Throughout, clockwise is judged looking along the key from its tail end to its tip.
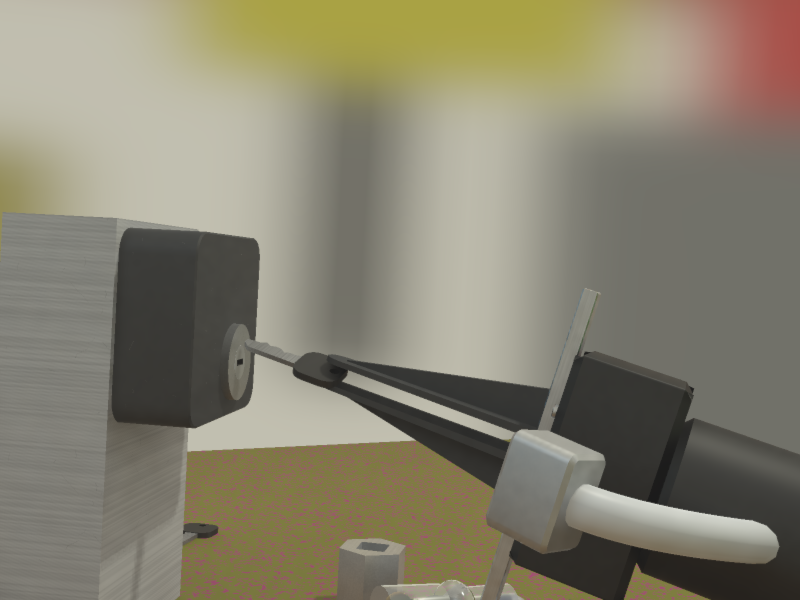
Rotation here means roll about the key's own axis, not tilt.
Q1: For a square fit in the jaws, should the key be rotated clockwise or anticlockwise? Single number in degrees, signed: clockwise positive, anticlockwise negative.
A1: +21
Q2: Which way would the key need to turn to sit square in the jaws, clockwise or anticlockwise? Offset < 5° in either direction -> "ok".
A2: clockwise
